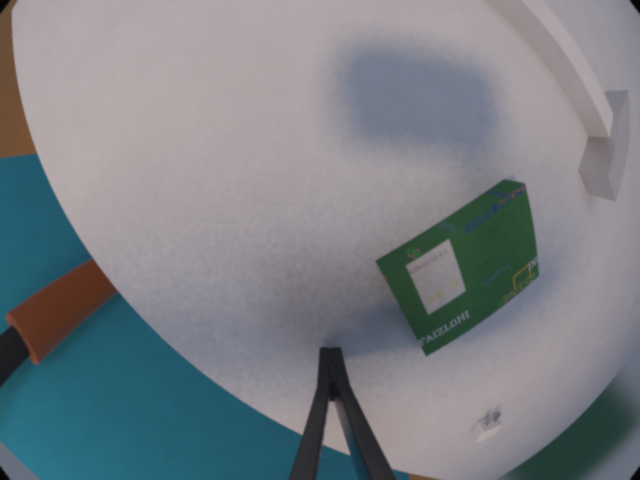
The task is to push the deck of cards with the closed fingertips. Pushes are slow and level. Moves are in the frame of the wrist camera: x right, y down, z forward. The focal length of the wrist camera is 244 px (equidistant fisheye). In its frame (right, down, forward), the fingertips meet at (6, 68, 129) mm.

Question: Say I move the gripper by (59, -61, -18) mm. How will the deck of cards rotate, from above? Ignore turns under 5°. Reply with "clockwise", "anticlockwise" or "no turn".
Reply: clockwise

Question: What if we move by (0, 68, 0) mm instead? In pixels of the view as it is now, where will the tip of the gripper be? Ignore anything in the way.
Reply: (328, 437)

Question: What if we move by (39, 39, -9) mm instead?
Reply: (390, 412)

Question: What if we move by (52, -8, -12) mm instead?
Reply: (424, 348)

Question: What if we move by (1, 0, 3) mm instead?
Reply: (331, 356)
